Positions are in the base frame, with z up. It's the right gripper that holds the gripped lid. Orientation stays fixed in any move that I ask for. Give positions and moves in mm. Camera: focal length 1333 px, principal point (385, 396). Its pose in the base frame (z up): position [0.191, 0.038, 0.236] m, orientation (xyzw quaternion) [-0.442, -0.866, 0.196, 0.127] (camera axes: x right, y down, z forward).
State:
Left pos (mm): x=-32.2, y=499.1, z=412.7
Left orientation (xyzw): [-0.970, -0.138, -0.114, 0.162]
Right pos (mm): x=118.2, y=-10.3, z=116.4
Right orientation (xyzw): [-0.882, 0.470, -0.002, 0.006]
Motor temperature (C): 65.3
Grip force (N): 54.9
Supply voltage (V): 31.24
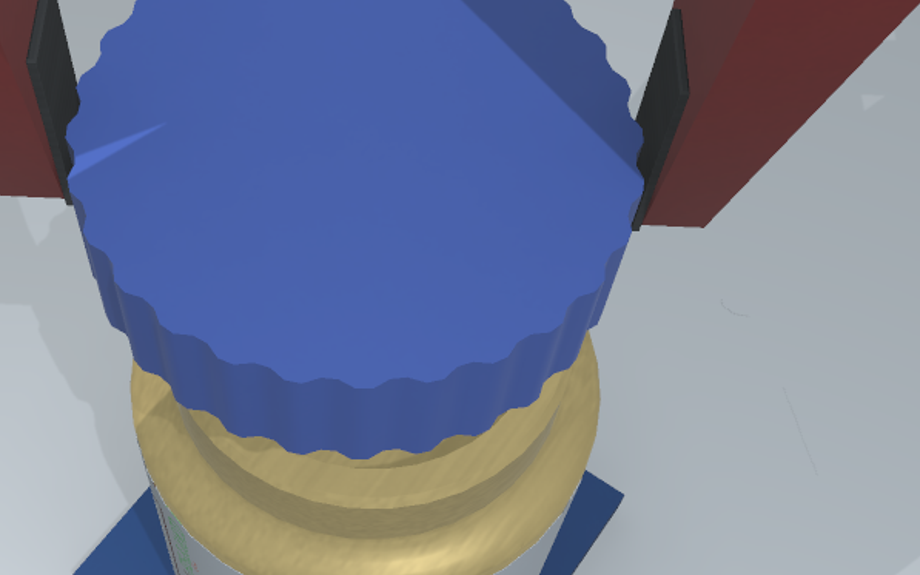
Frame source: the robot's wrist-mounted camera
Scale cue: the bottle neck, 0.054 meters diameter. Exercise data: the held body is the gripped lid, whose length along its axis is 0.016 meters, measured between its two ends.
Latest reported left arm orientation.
[-0.970, -0.138, -0.114, 0.162]

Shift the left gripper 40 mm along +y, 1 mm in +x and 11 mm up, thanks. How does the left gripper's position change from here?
x=1.0, y=40.0, z=11.0
